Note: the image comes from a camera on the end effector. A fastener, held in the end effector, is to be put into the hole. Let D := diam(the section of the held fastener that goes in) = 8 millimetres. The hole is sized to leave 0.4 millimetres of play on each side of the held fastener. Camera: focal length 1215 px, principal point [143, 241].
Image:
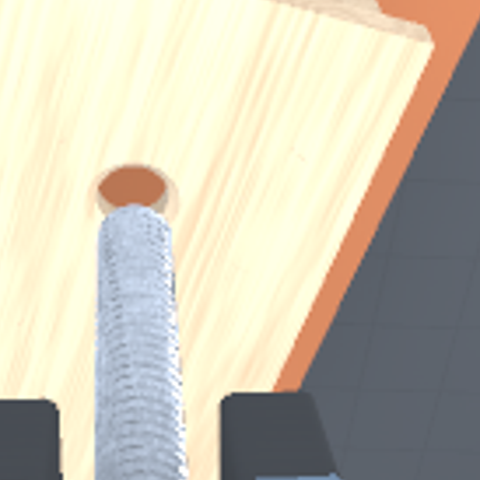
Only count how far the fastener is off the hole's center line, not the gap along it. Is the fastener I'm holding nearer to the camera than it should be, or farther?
It's nearer than it should be.

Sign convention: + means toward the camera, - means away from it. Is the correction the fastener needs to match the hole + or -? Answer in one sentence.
The correction is -.
